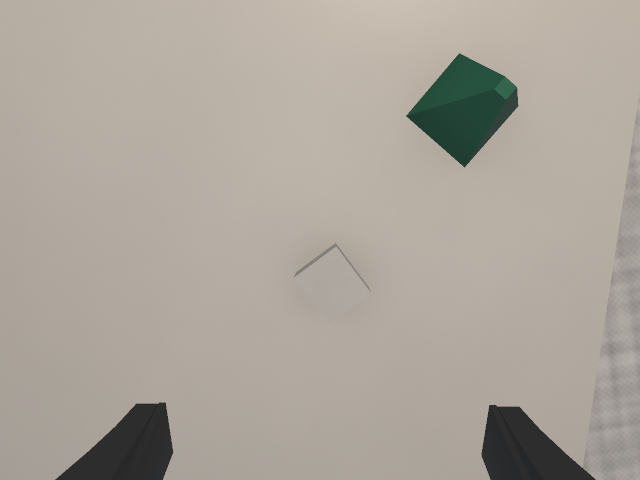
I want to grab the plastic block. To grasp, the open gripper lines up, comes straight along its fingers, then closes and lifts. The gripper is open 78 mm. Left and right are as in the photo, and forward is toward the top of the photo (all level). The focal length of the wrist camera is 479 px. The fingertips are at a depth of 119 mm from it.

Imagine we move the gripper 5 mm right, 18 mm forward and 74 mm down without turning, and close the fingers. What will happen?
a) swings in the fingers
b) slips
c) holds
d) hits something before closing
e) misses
c

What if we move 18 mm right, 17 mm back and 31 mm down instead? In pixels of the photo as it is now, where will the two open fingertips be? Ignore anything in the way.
[260, 429] and [508, 431]

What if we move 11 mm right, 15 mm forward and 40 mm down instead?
[242, 323] and [482, 325]

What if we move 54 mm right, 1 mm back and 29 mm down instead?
[375, 383] and [632, 384]
